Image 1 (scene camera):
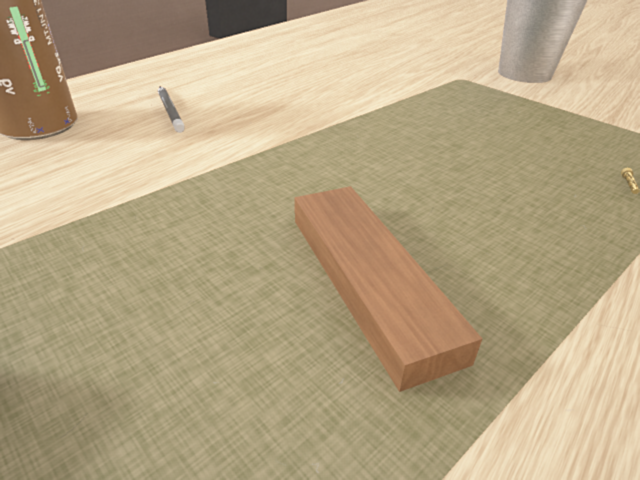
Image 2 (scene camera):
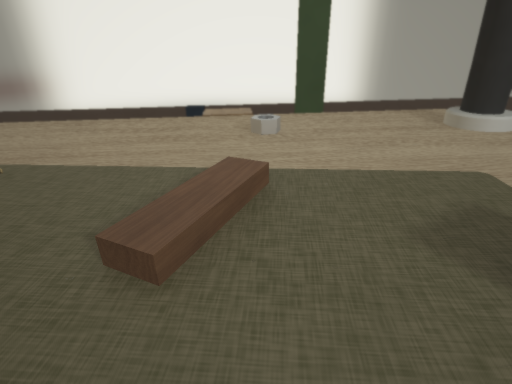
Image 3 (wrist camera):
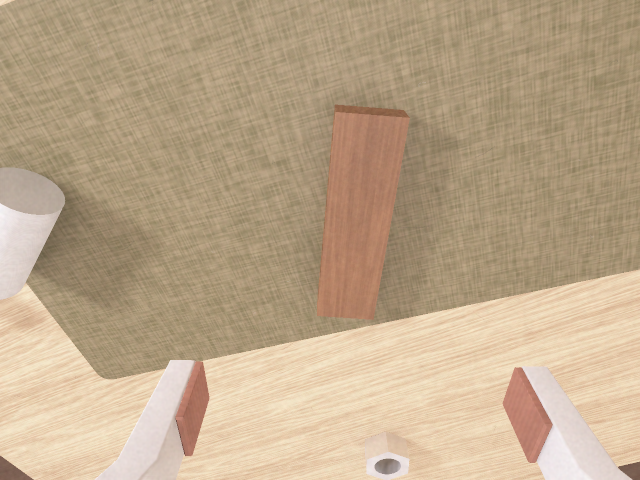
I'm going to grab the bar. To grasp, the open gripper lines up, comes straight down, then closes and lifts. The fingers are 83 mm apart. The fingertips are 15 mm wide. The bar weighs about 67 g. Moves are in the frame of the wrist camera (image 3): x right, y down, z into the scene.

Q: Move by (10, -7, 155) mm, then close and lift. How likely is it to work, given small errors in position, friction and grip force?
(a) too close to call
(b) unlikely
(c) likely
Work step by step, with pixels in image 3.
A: Open fingertips: (287, 288) and (414, 290)
Their height above the table: 29 mm
Way in: clear.
Between the pads: nothing. They close 9 mm short of it.
Answer: b

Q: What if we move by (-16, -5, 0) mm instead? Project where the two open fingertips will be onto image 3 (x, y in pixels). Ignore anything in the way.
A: (147, 362) and (447, 368)

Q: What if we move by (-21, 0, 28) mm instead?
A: (169, 352) and (410, 356)

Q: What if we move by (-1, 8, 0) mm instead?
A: (202, 407) and (503, 412)

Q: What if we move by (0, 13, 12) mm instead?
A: (217, 408) and (489, 413)
